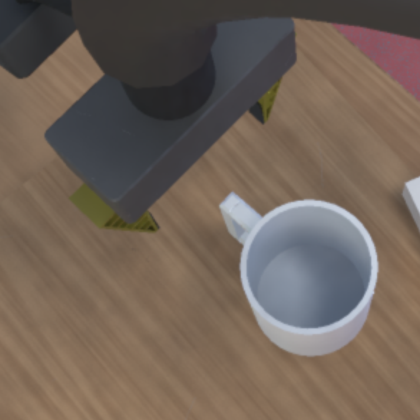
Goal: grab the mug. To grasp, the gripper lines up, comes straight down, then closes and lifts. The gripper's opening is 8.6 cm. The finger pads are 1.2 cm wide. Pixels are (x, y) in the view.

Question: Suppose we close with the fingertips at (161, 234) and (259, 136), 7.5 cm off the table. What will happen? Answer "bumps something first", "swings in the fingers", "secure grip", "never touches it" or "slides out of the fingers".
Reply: never touches it
